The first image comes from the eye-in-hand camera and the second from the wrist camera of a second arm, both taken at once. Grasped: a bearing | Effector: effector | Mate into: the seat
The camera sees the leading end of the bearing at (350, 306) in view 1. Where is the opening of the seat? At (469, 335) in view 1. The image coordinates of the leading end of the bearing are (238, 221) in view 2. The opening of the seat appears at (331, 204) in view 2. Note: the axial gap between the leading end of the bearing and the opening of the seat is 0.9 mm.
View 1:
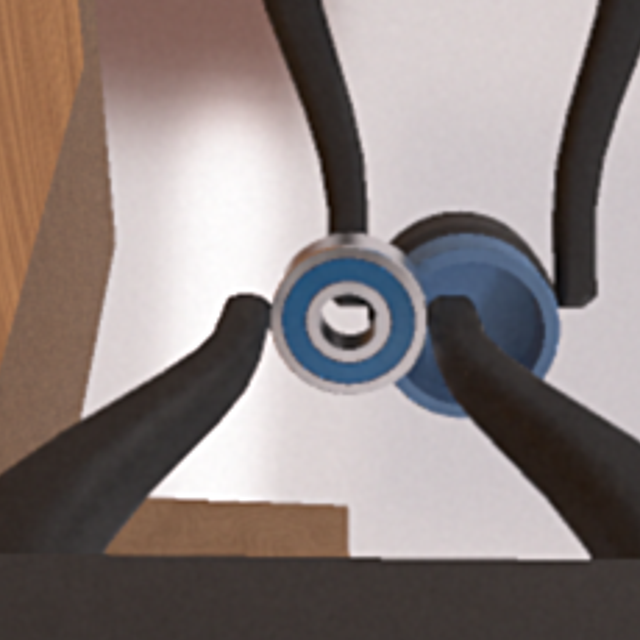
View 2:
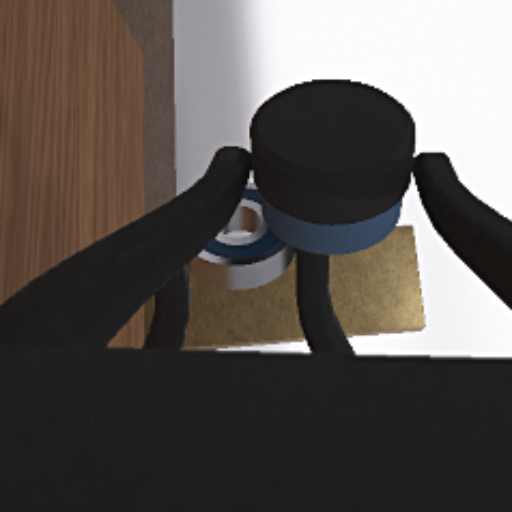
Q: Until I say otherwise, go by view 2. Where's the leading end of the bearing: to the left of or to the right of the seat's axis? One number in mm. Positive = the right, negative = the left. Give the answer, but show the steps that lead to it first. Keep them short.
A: Leading end at (238, 221), seat at (331, 204)
Gap along the axis ≈ 0.9 mm
Pushed straight in, it lands at (237, 218)
Its miss has a component of 93.9 px to the left
Scale that way ≈ 4.41 px/mm
Offset = 93.9 / 4.41 = 21.3 mm
Final answer: -21.3
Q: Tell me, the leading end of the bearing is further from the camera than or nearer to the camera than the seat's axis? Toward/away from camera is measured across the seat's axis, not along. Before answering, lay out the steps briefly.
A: View 2: leading end at (238, 221), seat at (331, 204)
View 1: leading end at (350, 306), seat at (469, 335)
Let g be the gap along the axis, d the offset away from view 2's camera, and s the offset to the right in view 2
s ≈ -21.3 mm
In view 2 it looks 4.3 mm out along the axis: 0.72 g - 0.69 d - 0.06 s = 4.3
In view 1 it looks -11.6 mm out along the axis: 0.35 g + 0.84 d + 0.41 s = -11.6
Solving: g = 0.7 mm, d = -3.7 mm
Final answer: nearer
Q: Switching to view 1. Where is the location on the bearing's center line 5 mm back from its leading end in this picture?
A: (349, 316)
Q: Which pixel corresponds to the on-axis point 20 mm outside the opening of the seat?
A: (484, 377)
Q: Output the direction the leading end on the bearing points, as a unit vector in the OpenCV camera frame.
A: [0.04, -0.32, 0.95]
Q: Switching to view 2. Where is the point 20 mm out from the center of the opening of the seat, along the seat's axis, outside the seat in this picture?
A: (330, 263)
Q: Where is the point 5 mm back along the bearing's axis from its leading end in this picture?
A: (238, 236)
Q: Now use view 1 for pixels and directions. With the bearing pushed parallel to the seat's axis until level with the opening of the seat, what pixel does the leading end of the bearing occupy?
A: (350, 305)
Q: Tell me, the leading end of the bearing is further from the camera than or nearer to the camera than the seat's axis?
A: nearer
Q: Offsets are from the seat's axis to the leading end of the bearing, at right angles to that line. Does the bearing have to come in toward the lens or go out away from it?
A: out
